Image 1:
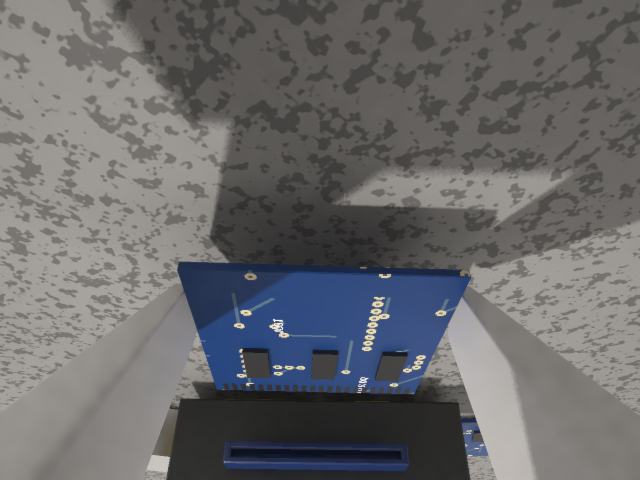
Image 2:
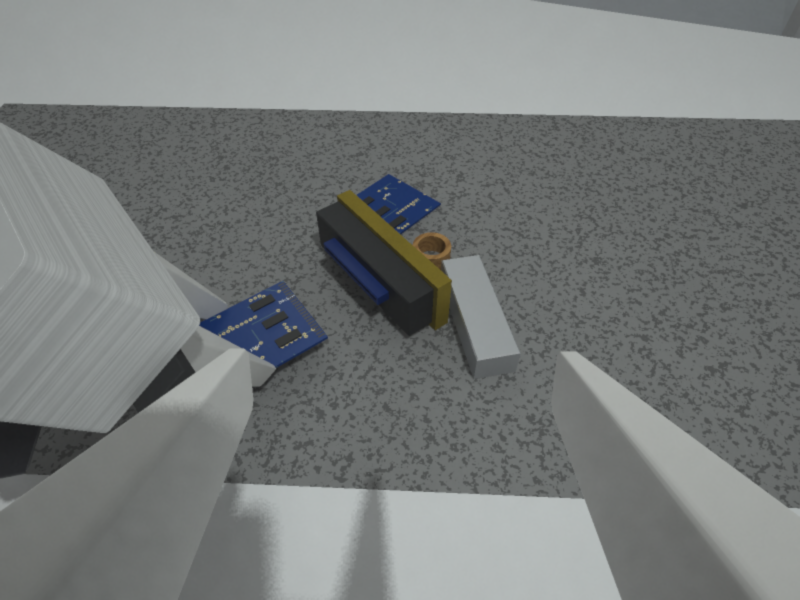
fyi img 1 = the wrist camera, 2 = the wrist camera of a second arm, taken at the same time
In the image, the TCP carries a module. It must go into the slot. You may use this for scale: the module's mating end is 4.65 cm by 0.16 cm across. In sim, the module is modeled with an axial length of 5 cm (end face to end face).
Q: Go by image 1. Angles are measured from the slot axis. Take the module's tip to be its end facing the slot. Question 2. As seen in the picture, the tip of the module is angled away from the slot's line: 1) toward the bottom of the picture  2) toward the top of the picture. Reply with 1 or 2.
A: 1
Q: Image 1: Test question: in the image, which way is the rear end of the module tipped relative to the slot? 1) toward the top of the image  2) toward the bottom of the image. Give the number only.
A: 1
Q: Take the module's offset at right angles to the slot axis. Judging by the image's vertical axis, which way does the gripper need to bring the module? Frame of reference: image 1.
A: Down
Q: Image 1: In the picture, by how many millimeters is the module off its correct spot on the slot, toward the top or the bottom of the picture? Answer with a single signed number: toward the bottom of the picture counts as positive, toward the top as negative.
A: -7.6 mm
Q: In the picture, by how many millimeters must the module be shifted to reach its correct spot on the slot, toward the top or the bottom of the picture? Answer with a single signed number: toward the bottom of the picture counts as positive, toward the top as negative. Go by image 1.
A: +7.6 mm
